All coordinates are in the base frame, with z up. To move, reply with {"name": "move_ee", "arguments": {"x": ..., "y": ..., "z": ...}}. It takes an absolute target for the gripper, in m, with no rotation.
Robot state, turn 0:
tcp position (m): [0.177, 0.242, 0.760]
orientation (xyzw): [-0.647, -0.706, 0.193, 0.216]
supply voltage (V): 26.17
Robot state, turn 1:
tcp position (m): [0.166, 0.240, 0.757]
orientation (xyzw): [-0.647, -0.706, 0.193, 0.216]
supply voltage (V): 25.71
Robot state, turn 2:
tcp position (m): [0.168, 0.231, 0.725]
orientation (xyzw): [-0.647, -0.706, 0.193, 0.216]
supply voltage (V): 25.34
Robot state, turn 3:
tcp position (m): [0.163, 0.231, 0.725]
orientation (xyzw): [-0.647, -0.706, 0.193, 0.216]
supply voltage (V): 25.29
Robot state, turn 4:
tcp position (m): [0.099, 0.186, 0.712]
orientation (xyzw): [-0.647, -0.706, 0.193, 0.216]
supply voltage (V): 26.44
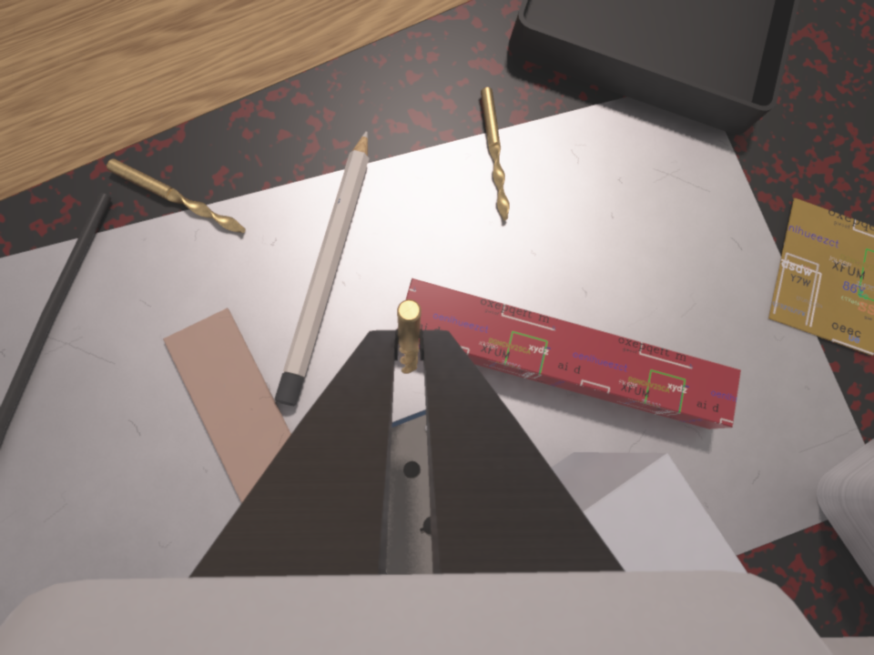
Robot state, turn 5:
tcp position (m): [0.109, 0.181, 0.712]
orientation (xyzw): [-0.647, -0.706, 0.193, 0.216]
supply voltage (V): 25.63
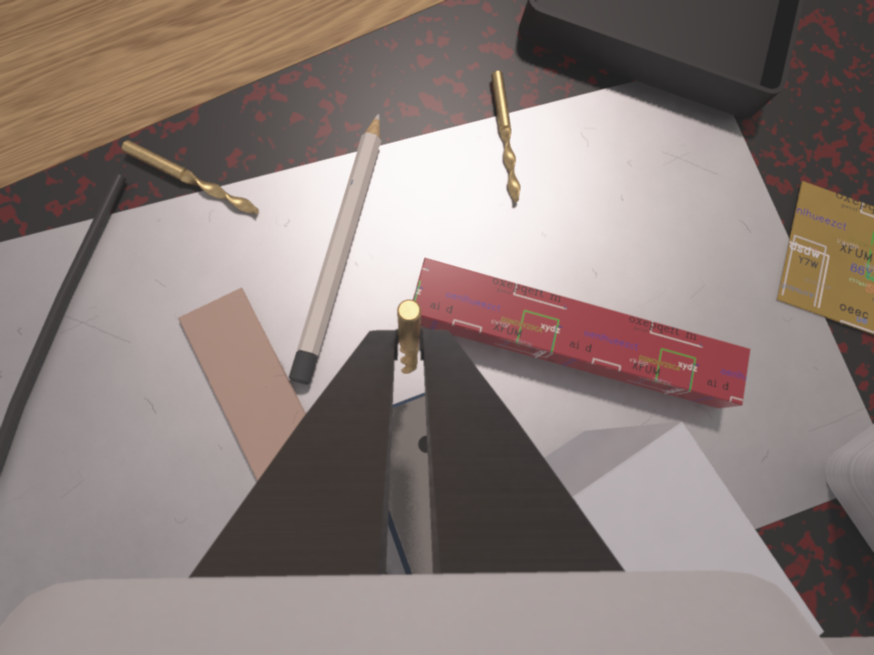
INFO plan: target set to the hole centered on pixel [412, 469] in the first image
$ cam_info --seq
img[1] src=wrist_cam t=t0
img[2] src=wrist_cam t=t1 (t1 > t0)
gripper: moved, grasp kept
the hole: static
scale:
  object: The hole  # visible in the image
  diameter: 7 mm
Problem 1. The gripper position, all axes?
[0.109, 0.181, 0.712]

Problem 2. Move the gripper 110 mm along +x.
{"name": "move_ee", "arguments": {"x": 0.219, "y": 0.181, "z": 0.712}}
